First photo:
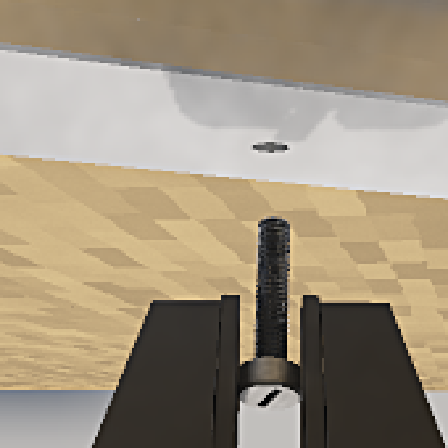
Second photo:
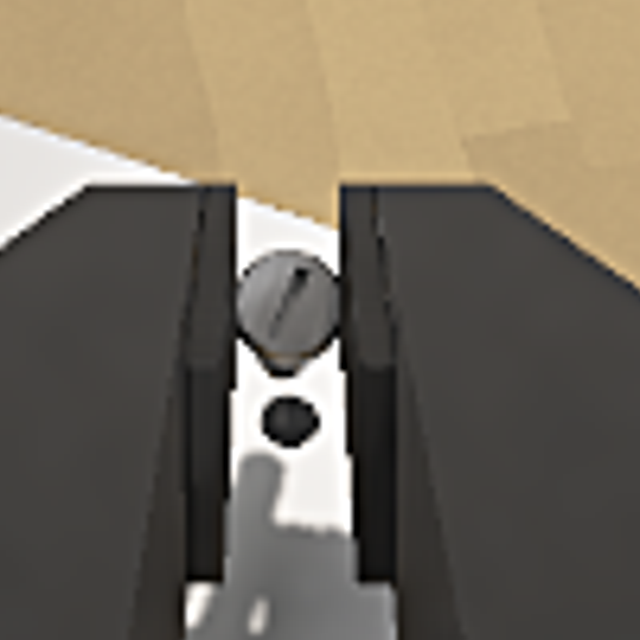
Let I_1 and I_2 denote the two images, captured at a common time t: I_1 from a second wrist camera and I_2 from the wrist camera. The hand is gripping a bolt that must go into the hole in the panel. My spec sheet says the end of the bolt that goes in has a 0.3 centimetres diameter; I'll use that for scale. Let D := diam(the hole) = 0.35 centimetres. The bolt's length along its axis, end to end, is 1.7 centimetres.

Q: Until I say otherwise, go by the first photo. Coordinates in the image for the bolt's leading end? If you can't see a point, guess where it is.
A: (274, 224)
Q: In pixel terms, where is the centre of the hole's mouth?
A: (270, 147)
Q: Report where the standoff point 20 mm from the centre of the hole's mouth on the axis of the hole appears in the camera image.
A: (268, 363)
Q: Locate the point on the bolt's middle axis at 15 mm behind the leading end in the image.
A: (270, 373)
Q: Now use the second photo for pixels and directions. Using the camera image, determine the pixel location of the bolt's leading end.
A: (282, 354)
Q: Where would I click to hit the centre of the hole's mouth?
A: (289, 421)
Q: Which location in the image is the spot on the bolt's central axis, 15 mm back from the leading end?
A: (288, 311)
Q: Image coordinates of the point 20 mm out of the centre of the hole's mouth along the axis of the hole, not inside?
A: (290, 237)
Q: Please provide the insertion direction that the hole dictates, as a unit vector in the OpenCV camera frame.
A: [0.00, 0.54, 0.84]
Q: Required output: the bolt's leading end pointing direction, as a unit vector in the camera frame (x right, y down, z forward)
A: [-0.02, 0.20, 0.98]
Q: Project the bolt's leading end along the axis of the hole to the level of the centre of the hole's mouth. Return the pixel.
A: (282, 417)
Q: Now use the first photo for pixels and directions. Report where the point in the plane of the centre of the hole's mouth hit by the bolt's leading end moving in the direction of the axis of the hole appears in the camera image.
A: (274, 148)
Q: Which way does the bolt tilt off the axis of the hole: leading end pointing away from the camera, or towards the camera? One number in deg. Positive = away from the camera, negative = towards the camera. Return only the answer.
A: 21.2
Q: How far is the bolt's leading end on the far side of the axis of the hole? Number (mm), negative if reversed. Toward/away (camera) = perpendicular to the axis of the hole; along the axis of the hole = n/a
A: 0
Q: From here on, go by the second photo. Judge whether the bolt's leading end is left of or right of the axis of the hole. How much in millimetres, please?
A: 0 mm
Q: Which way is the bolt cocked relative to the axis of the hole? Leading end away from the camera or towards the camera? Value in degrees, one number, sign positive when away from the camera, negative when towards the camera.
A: 21.2
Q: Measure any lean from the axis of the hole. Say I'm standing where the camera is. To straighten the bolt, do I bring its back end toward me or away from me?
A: Away
